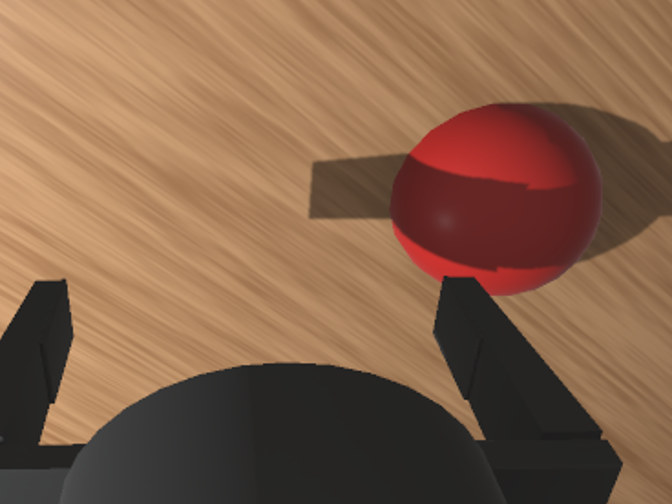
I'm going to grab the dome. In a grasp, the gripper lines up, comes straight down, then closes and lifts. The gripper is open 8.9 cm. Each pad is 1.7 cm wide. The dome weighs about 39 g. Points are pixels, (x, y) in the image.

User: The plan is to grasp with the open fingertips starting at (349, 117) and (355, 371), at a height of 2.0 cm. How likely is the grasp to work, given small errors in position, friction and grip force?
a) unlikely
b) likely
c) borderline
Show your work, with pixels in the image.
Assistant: Way in: clear.
Between the pads: nothing. They close 1.4 cm to the side of it.
Answer: a
